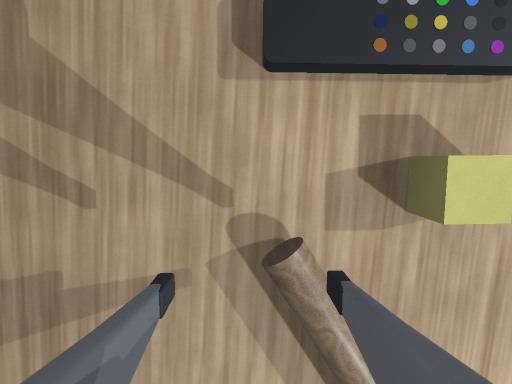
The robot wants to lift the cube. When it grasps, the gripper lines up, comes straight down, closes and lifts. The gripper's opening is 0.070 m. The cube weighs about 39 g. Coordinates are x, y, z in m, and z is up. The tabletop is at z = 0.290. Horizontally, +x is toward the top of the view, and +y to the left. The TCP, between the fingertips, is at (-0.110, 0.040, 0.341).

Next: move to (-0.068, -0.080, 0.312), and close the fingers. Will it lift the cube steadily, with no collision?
Yes
